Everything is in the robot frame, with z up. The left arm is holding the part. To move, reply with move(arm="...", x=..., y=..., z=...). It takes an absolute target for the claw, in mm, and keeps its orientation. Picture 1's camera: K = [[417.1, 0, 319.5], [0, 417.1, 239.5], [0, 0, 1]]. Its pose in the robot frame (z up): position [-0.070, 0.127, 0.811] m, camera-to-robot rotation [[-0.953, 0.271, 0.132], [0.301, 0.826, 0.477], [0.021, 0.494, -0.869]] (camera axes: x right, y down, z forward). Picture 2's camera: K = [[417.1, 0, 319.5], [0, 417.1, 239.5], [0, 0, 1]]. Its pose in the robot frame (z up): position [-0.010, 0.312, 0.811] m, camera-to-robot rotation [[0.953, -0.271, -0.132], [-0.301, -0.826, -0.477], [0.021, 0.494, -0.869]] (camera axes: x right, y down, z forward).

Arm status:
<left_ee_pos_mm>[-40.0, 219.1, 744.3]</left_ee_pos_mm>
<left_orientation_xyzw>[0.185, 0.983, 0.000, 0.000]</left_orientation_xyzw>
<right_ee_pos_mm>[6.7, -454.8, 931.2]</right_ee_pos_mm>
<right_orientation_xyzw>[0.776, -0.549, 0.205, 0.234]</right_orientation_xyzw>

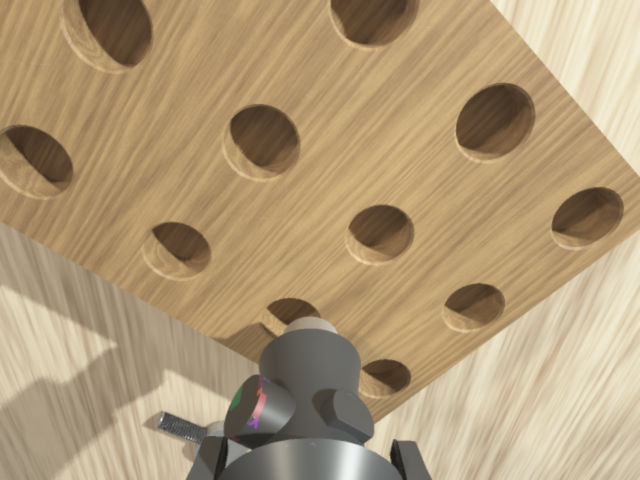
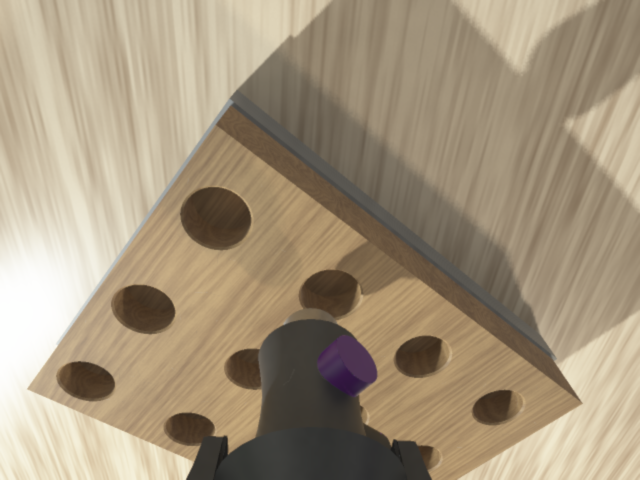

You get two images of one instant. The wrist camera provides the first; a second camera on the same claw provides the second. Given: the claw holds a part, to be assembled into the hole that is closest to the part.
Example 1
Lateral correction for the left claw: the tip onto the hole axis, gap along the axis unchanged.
move(arm="left", x=-31.7, y=221.0, z=744.3)
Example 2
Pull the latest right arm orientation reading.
[0.776, -0.549, 0.205, 0.234]
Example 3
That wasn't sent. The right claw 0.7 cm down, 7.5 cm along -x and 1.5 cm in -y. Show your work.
Now at [6.7, -454.8, 931.2]
Move by [-75.0, -15.0, -7.0]
x: 6.7 - 75.0 = -68.3
y: -454.8 - 15.0 = -469.8
z: 931.2 - 7.0 = 924.2
Answer: move(arm="right", x=-68.3, y=-469.8, z=924.2)
